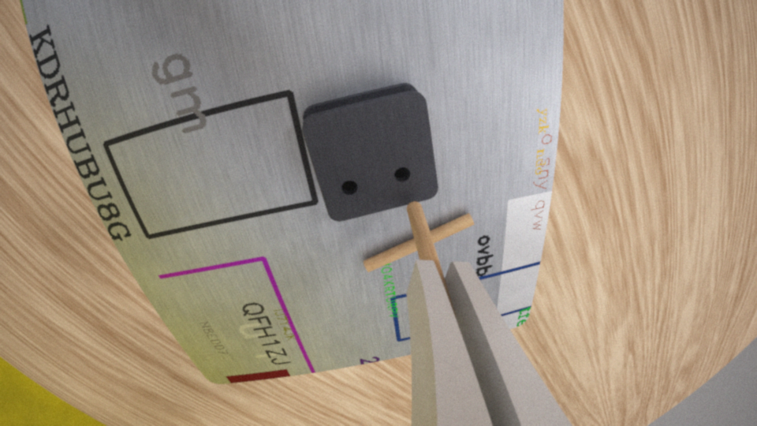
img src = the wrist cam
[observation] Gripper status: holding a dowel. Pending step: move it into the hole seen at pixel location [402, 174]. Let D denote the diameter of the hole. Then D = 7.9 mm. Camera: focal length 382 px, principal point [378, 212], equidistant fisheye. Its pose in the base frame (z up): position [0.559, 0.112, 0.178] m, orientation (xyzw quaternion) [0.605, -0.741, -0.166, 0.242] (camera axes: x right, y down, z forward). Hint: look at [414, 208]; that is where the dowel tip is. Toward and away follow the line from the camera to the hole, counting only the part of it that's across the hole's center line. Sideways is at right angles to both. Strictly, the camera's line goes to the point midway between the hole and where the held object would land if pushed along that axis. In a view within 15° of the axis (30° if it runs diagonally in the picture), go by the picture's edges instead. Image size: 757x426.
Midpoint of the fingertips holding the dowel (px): [436, 274]
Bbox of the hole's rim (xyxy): [394, 167, 410, 181]
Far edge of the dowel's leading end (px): [416, 213]
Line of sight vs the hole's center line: 30°
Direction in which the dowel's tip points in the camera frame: [-0.09, -0.56, 0.82]
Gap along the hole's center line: 5.6 mm
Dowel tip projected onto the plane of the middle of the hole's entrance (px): [411, 202]

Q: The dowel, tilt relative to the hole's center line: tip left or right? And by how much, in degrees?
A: Right, 4°

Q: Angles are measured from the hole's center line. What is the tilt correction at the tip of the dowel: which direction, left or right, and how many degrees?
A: Left, 4°

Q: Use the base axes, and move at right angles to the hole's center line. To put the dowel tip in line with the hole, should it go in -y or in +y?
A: +y

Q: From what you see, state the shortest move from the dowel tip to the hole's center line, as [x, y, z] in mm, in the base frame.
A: [16.6, 2.7, 0.0]

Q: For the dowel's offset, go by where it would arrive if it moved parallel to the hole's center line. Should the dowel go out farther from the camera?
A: No

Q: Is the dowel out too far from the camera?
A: Yes

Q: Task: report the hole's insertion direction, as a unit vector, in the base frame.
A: [0.00, 0.00, -1.00]
